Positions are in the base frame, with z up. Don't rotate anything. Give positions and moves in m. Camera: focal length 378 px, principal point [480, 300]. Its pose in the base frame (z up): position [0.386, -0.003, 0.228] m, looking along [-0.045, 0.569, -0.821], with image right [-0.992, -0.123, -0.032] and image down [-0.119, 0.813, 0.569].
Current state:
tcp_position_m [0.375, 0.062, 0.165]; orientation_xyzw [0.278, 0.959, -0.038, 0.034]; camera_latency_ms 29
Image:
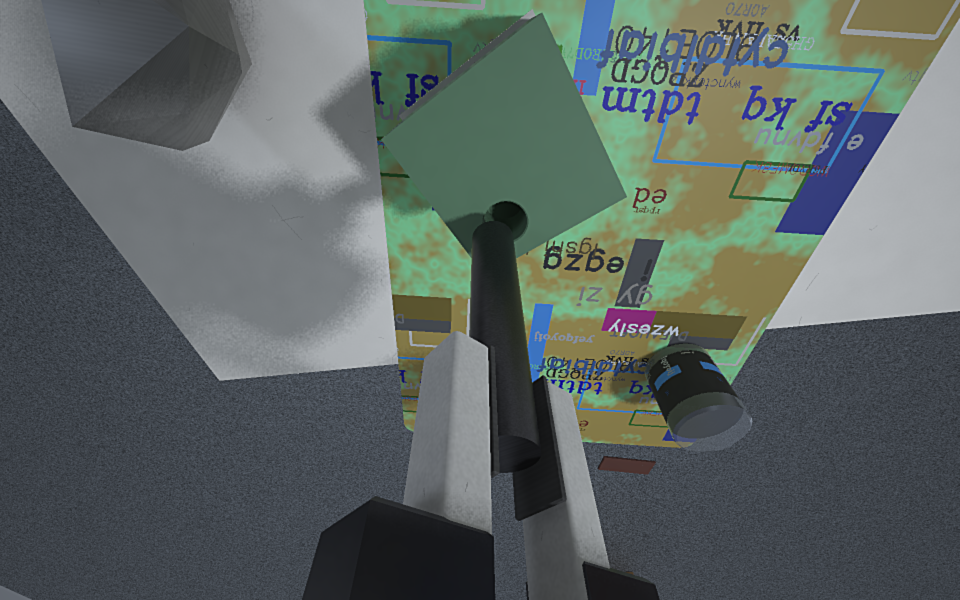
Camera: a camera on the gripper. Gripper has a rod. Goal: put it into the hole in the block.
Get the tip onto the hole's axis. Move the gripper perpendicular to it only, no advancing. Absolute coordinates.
[0.371, 0.059, 0.165]
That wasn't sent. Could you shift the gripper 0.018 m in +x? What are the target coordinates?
[0.393, 0.062, 0.165]
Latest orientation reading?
[0.278, 0.959, -0.038, 0.034]
